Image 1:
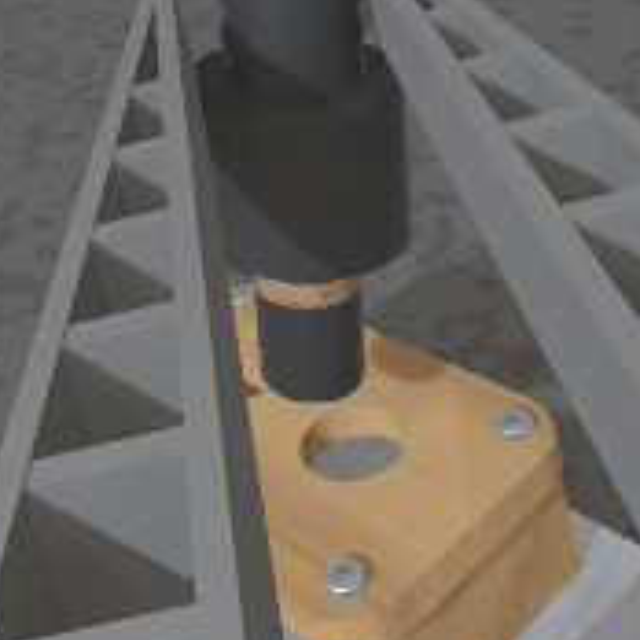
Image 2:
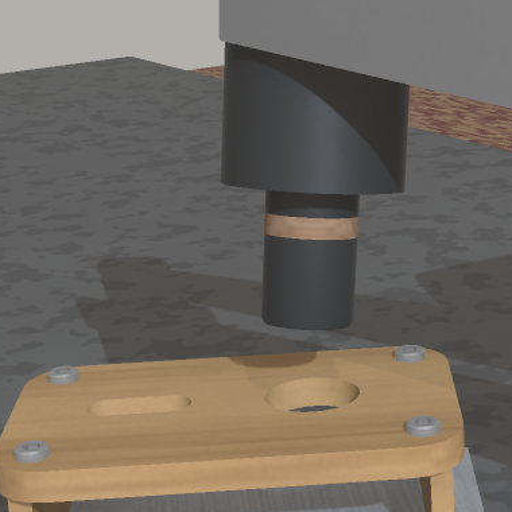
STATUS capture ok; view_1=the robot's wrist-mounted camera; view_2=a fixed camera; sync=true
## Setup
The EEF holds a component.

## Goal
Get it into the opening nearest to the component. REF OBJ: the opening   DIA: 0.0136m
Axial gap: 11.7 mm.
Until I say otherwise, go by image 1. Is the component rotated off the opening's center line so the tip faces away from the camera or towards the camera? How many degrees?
0°
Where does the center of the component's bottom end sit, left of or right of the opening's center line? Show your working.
Tip at (312, 372), opening at (352, 442)
Gap along the axis ≈ 11.7 mm
Pushed straight in, it lands at (335, 456)
Its miss has a component of 19.7 px left
Scale that way ≈ 8.06 px/mm
Offset = 19.7 / 8.06 = 2.4 mm
Answer: Left
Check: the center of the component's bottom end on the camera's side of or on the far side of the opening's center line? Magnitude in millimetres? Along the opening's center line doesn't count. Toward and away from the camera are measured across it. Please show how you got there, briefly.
Image 1: tip at (312, 372), opening at (352, 442)
Image 2: tip at (307, 323), opening at (312, 394)
Let g be the gap along the axis, d the offset away from image 1's camera, and s the offset to the right in image 1
s ≈ -2.4 mm
In image 1 it looks 8.2 mm out along the axis: 0.8 g + 0.6 d + 0.01 s = 8.2
In image 2 it looks 0.0 mm across the axis (right is positive): -0.81 d + 0.59 s = 0.0
Solving: g = 11.6 mm, d = -1.7 mm
Answer: 1.7 mm to the camera's side
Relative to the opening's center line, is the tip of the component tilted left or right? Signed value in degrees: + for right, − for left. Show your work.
Tip at (312, 372)
30 mm back along its center line: (298, 139)
If it were straight, that would be at (251, 148)
The difference has a component of 48.1 px right
At about 8.5 px/mm, that's 48.1 / 8.5 = 5.7 mm
Its top leans asin(5.7 / 30) = 11° that way, so its tip points left
Answer: -11
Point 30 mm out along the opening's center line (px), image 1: (293, 225)
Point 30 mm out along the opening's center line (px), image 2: (298, 188)
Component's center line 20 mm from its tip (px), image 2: (313, 177)
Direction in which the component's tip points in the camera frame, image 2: [-0.05, 0.99, 0.15]
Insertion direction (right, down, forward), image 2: [0.04, 0.95, 0.31]
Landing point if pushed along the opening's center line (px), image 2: (312, 402)
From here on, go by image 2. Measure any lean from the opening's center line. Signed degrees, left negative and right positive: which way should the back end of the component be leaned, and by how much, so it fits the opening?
-6°
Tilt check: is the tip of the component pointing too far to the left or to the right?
left
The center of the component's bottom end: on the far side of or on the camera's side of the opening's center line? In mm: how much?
3.0 mm to the camera's side
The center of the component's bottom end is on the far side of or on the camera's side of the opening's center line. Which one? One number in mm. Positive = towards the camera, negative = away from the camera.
3.0
